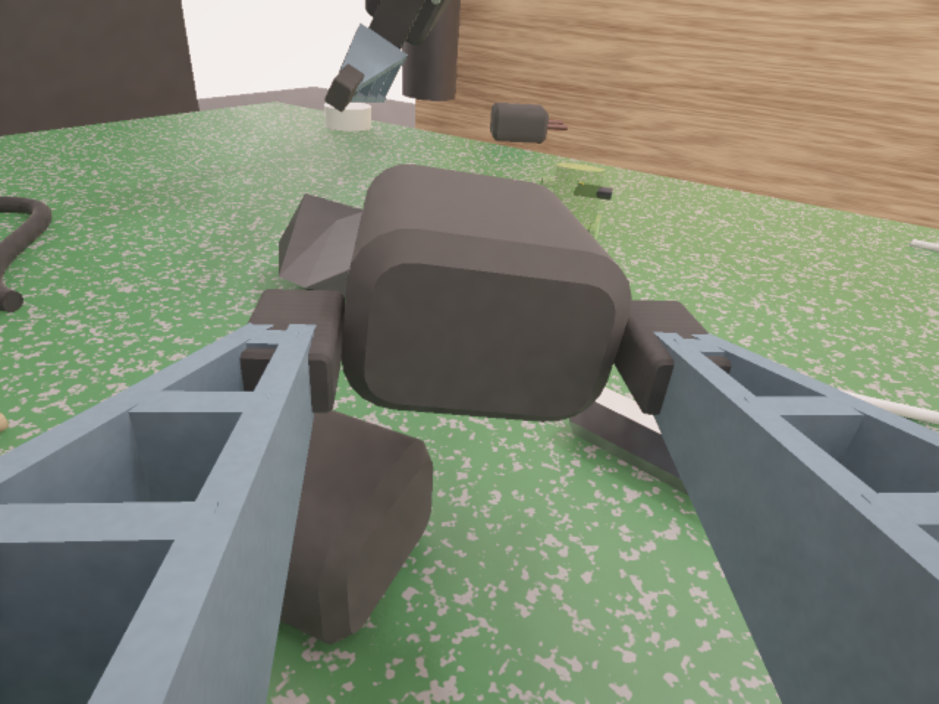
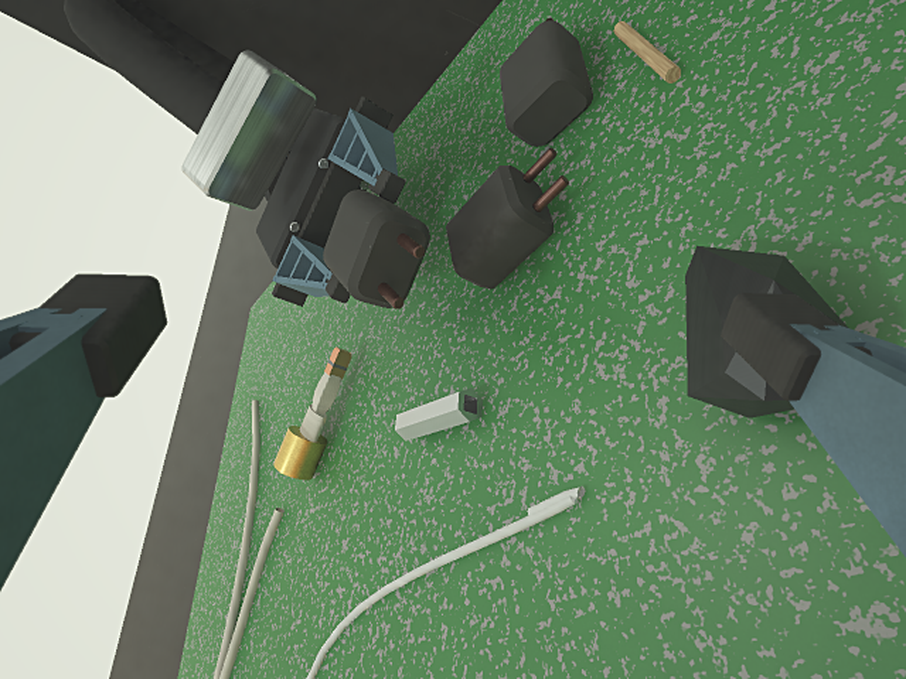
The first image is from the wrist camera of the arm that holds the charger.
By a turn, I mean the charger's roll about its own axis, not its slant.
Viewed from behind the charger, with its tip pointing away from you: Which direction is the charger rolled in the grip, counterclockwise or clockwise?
Clockwise
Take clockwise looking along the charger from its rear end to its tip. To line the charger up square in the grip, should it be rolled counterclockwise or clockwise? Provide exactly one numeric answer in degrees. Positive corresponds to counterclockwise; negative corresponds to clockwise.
5
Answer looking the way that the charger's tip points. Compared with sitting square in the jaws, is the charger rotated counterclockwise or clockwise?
Clockwise
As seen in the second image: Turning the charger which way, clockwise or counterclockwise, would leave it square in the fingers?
Clockwise
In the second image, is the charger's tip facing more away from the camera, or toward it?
Toward
